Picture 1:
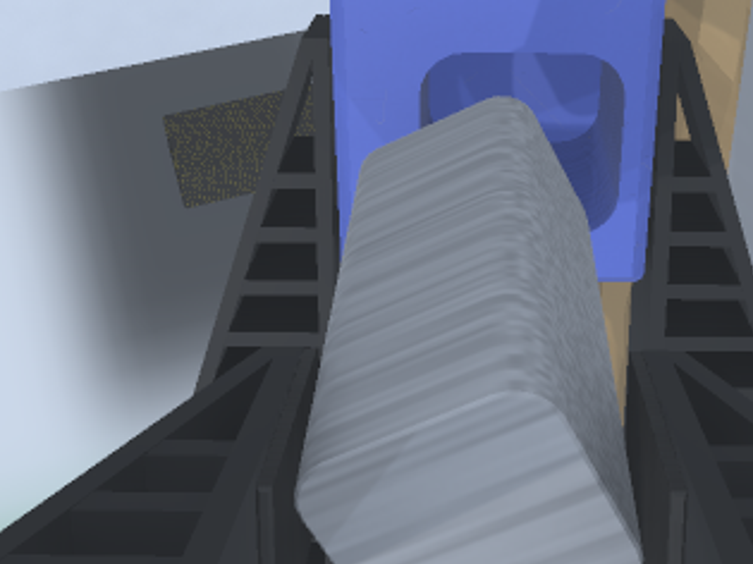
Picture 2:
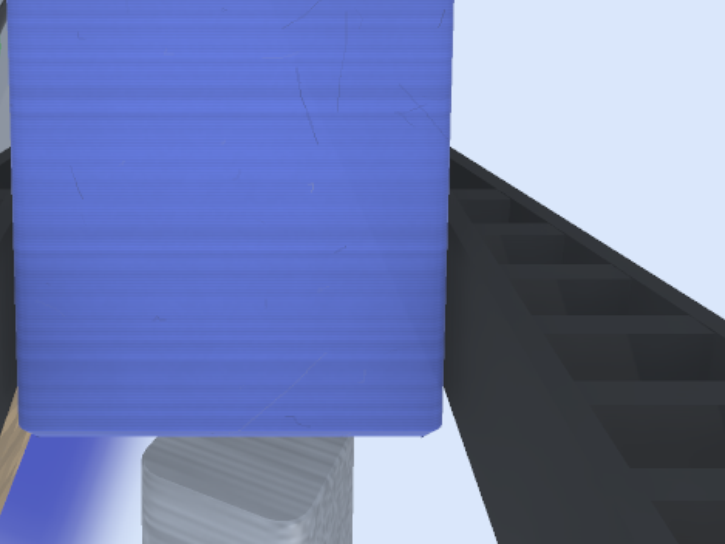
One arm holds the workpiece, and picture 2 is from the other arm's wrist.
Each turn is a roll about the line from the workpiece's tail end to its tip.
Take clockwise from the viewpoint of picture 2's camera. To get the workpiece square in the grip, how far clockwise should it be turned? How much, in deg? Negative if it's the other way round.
-27

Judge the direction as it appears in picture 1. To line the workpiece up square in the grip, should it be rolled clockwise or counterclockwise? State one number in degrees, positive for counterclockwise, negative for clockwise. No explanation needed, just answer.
-27
